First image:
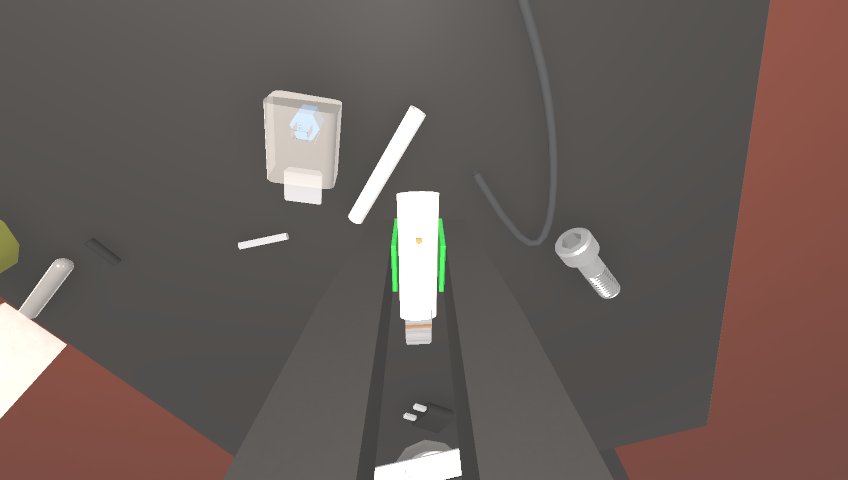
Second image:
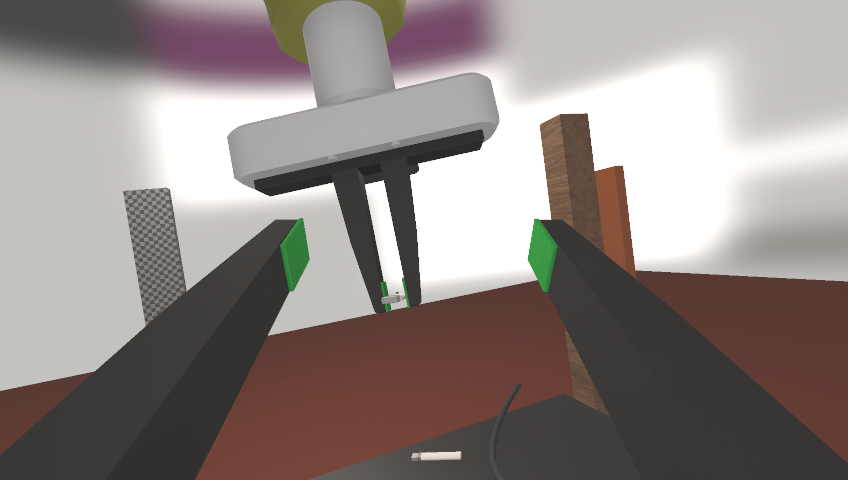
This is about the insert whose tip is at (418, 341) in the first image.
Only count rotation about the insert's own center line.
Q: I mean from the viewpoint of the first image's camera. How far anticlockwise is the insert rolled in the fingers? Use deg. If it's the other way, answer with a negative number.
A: +4
